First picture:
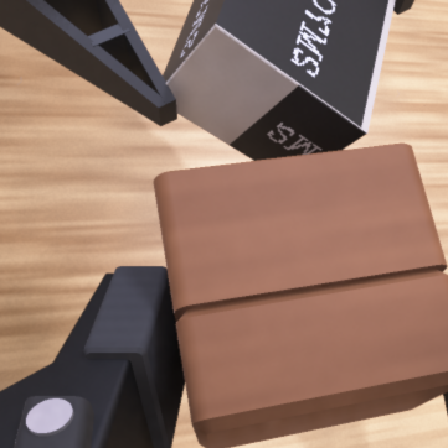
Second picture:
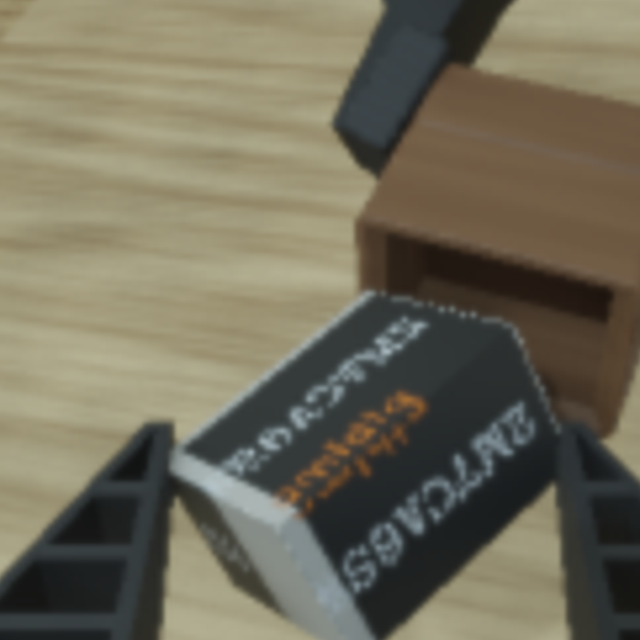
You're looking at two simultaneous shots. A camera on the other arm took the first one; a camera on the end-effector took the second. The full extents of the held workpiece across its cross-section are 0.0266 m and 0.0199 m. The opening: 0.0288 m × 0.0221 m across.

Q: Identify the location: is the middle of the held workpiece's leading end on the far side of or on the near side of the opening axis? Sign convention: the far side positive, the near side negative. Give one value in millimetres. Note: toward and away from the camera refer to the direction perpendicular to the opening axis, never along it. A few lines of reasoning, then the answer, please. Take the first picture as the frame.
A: The first picture: leading end at (258, 116), opening at (279, 204)
The second picture: leading end at (469, 373), opening at (488, 333)
Let g be the gap along the axis, d the offset away from the first picture's camera, and s the offset to the right in the first picture
s ≈ -0.2 mm
In the first picture it looks 13.5 mm out along the axis: 0.91 g - 0.42 d = 13.5
In the second picture it looks 5.3 mm out along the axis: 0.75 g + 0.66 d + 0.03 s = 5.3
Solving: g = 12.2 mm, d = -5.8 mm
=> -5.8

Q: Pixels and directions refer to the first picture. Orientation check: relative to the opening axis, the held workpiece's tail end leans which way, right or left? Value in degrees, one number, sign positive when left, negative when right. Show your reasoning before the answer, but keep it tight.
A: Leading end at (258, 116)
20 mm back along its center line: (287, 24)
If it were straight, that would be at (235, 9)
The difference has a component of 48.2 px right
At about 6.15 px/mm, that's 48.2 / 6.15 = 7.8 mm
Its tail end leans asin(7.8 / 20) = 23° that way, so its leading end points left
=> -23

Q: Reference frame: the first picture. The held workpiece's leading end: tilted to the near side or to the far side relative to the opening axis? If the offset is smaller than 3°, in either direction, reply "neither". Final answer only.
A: near side

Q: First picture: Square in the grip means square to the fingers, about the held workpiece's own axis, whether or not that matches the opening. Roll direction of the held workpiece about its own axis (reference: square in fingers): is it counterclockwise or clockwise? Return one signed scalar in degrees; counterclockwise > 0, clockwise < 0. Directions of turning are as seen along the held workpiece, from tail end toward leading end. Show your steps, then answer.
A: Across its leading end, its midline runs from (181, 65) to (326, 161)
Square in the fingers, that would run from (173, 101) to (345, 132)
So it's rolled about 35° counterclockwise
=> 35

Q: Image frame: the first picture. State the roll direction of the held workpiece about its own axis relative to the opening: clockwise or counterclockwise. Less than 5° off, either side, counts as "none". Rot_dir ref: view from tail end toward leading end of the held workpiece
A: counterclockwise
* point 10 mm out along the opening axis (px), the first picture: (266, 148)
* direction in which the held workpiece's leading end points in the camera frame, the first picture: [-0.20, 0.88, -0.43]
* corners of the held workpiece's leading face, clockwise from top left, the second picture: (369, 289), (513, 323), (575, 464), (432, 415)
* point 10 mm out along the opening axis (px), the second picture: (463, 389)
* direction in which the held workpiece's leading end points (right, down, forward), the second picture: [0.71, -0.61, 0.35]
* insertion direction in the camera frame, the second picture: [0.36, -0.73, 0.59]
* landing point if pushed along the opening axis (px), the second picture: (500, 304)
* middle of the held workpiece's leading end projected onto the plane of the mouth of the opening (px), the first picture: (274, 188)

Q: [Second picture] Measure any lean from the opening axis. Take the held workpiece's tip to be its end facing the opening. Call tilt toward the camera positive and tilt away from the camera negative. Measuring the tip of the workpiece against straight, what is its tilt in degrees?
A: +12°

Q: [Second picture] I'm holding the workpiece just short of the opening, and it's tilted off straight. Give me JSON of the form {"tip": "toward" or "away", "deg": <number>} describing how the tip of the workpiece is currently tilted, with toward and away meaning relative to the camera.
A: {"tip": "toward", "deg": 12}
